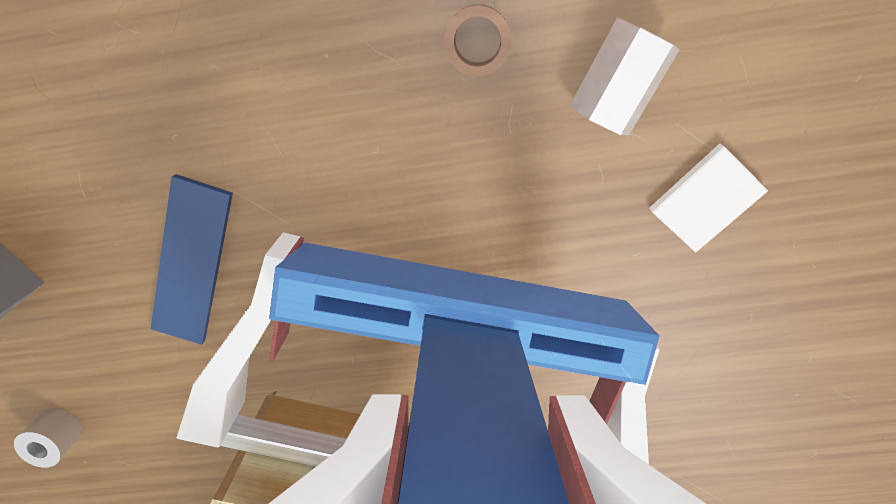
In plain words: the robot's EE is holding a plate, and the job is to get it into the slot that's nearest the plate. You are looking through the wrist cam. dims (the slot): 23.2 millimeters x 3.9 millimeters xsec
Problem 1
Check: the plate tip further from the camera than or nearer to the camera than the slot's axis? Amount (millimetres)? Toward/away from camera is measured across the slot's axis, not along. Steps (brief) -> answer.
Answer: Tip at [470, 331], slot at [470, 329]
Gap along the axis ≈ 1.7 mm
Pushed straight in, it lands at [470, 329]
Its miss has a component of 0.4 px nearer to the camera
Scale that way ≈ 3.89 px/mm
Offset = 0.4 / 3.89 = 0.1 mm
=> 0.1 mm nearer
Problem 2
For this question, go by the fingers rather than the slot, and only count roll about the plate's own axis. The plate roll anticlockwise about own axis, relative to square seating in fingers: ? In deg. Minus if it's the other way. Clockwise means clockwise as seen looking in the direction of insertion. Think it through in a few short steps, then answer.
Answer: Across its tip, its midline runs from [423, 323] to [517, 340]
Square in the fingers, that would run from [423, 331] to [518, 332]
So it's rolled about 10° clockwise
=> -10
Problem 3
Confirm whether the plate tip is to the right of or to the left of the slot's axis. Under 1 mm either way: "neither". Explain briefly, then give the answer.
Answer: Tip at [470, 331], slot at [470, 329]
Gap along the axis ≈ 1.7 mm
Pushed straight in, it lands at [470, 329]
Its miss has a component of 0.1 px to the left
Scale that way ≈ 4.11 px/mm
Offset = 0.1 / 4.11 = 0.0 mm
=> neither
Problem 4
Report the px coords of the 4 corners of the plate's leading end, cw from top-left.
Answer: [425, 316], [518, 333], [515, 346], [422, 330]
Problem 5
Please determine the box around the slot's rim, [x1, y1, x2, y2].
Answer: [422, 314, 518, 345]
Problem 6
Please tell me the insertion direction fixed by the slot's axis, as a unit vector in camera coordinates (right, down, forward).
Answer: [-0.01, -0.23, 0.97]
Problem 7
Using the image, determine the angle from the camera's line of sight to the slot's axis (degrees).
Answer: 20
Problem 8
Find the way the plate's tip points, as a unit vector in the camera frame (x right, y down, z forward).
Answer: [-0.01, -0.23, 0.97]
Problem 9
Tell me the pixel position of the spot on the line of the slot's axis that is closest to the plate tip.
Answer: [470, 332]
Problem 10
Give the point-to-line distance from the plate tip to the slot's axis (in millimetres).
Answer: 0.1
